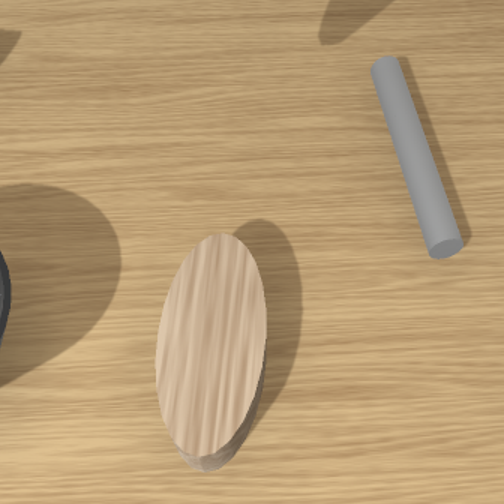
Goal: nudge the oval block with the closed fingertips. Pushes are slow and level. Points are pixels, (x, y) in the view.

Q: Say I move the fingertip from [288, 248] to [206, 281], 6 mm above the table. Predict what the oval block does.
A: It slides, and turns counterclockwise by about 25° (seen from above).
